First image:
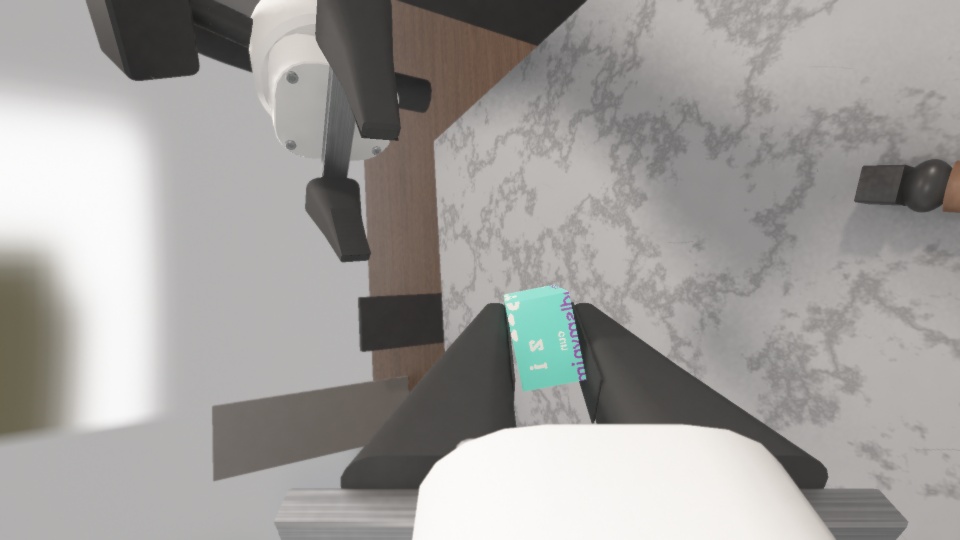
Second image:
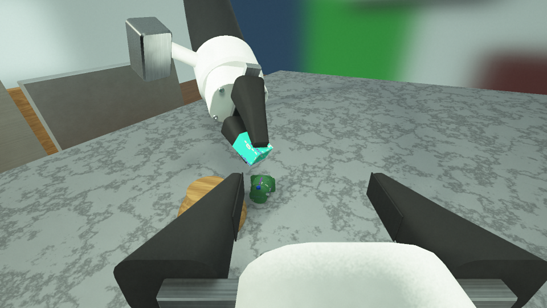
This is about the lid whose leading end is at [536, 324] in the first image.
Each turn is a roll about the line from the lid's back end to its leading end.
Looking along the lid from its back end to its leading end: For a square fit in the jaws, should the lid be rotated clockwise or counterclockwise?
clockwise
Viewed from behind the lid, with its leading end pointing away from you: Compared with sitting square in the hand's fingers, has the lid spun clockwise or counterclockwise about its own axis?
counterclockwise
